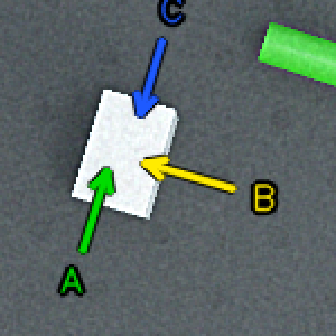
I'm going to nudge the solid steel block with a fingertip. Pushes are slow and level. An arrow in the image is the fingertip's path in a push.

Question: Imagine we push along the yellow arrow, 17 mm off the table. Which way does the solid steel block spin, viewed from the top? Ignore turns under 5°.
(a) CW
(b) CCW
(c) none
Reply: c
